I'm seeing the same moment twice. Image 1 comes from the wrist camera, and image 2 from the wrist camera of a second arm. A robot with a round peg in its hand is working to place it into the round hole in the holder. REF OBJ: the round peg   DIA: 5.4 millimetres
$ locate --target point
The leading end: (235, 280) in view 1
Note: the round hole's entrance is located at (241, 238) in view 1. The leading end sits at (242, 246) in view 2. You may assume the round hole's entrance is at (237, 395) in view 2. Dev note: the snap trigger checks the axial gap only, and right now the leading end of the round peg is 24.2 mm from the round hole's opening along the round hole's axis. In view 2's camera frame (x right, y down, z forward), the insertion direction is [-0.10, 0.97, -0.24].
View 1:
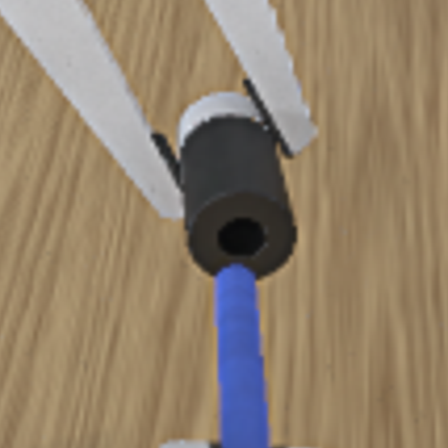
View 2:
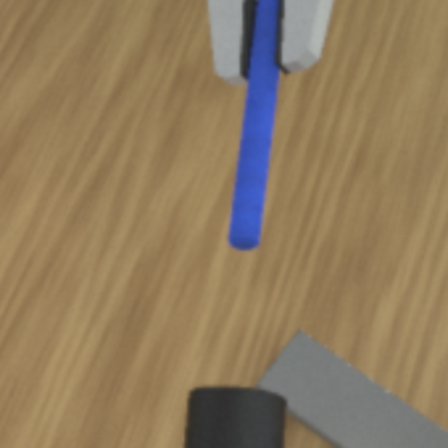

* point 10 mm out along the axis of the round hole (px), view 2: (241, 340)
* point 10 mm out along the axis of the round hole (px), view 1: (248, 275)
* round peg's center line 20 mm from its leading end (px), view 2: (256, 140)
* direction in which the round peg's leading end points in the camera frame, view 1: [0.06, -0.44, 0.89]
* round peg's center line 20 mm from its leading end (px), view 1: (241, 376)
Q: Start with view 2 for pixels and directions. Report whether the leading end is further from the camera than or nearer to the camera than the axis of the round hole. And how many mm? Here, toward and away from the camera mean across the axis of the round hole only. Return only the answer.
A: nearer, 9.6 mm
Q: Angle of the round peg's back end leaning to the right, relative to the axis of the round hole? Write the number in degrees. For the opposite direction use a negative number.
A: +2
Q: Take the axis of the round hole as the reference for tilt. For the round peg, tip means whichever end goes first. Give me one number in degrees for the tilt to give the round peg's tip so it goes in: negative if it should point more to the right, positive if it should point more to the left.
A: -2°
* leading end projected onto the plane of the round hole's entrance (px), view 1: (221, 188)
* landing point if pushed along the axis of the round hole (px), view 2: (232, 384)
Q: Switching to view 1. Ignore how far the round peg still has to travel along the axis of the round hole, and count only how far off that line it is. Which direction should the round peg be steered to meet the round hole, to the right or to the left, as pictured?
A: It should be steered to the right.
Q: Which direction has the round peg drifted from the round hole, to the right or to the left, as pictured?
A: It has drifted to the left.
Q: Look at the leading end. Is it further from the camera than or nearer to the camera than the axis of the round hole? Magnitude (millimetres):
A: nearer, 9.4 mm
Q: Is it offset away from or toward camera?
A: Toward
